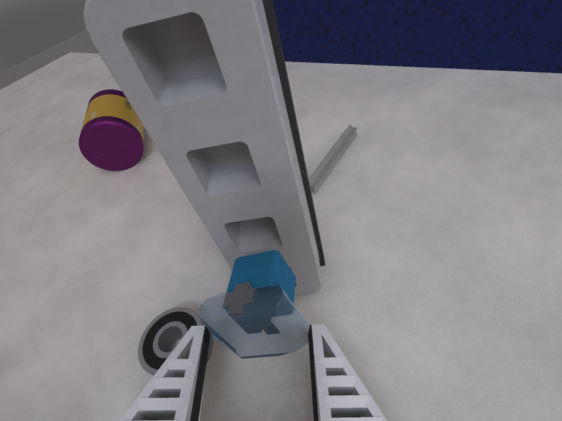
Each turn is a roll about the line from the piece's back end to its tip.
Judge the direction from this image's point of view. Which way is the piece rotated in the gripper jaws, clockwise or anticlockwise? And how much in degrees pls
24 degrees anticlockwise
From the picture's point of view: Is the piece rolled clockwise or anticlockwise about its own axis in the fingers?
anticlockwise
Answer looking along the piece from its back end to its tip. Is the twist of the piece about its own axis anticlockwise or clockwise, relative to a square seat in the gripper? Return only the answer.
anticlockwise
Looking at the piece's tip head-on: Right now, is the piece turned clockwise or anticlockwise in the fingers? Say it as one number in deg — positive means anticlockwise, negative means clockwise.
-24
